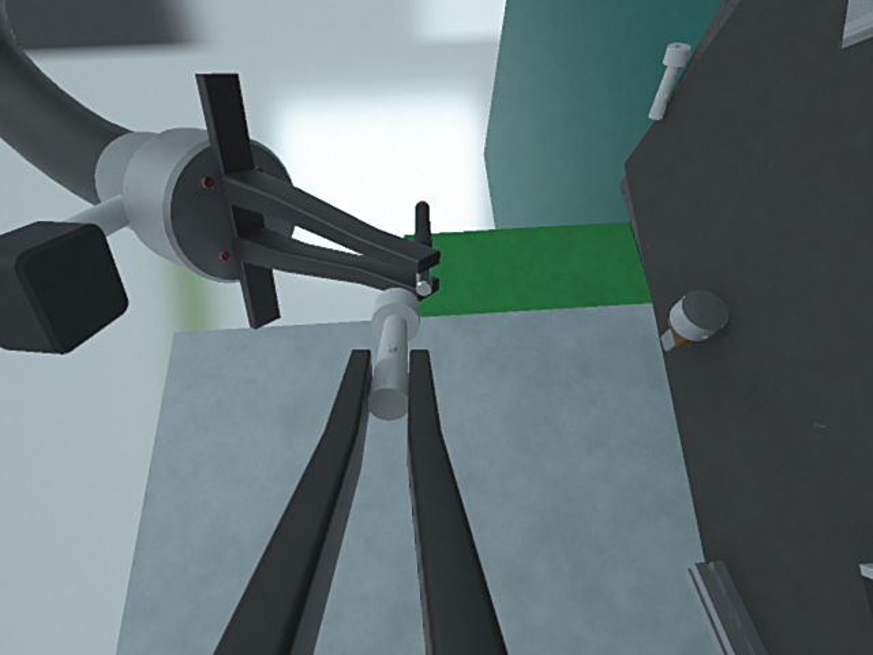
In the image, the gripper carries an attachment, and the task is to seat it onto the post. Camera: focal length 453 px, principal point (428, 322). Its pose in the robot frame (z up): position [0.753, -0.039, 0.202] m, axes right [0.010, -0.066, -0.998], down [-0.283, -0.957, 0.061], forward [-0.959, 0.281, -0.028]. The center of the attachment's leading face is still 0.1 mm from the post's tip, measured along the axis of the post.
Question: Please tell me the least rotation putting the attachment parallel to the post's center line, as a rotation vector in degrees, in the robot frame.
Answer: [0, 0, 0]
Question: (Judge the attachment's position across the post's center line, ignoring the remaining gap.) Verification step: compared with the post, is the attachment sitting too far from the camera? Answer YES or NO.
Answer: YES
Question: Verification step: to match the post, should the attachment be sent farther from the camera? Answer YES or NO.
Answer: NO
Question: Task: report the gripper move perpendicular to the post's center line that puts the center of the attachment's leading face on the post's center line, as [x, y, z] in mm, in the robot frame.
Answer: [5.0, 4.2, -9.4]
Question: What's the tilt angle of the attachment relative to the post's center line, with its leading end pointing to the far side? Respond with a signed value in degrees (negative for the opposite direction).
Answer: 0
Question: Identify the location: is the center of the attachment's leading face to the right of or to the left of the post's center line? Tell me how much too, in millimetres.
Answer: 9 mm left
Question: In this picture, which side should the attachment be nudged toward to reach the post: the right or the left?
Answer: It should be nudged toward the right.
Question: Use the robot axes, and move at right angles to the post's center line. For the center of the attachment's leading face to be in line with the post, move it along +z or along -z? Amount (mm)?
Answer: 9 mm -z
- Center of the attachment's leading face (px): (396, 307)
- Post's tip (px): (424, 289)
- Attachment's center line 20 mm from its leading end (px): (394, 340)
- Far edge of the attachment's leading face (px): (396, 327)
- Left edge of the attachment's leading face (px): (374, 307)
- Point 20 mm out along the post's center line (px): (425, 319)
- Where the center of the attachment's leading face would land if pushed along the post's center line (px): (396, 307)
